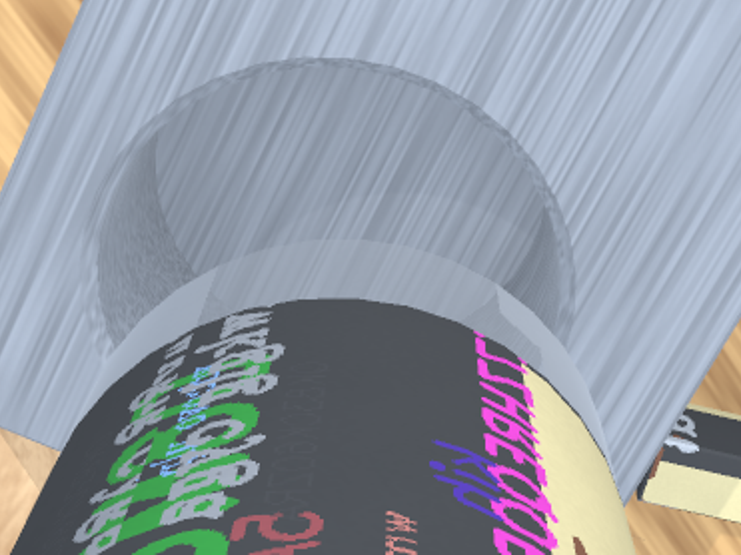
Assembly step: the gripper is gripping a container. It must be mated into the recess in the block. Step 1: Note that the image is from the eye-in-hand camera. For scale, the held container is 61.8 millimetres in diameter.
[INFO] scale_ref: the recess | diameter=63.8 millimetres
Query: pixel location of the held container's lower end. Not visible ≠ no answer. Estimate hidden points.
[343, 485]

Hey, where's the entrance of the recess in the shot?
[328, 292]

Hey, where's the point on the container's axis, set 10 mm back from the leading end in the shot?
[339, 528]

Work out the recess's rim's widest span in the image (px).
467 px

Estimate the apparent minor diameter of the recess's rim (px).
416 px

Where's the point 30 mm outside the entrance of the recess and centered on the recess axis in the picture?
[305, 408]

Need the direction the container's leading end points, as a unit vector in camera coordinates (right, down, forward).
[-0.06, -0.22, 0.97]

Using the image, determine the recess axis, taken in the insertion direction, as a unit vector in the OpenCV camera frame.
[-0.02, -0.32, 0.95]

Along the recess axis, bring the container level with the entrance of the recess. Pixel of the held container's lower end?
[364, 338]

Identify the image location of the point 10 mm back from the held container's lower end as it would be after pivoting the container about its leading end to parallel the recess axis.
[335, 537]

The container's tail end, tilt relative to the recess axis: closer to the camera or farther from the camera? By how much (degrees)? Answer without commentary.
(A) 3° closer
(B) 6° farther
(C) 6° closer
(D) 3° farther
C

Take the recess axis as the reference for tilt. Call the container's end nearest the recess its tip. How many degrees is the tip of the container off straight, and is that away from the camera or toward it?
6°, away from the camera

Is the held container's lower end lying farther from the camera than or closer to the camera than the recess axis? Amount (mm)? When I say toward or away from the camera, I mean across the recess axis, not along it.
farther, 6.2 mm

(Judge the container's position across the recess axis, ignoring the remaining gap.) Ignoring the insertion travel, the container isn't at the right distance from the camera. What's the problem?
It's too far from the camera.

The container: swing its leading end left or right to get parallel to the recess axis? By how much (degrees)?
right, 1°

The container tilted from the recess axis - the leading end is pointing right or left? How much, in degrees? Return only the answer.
left, 1°
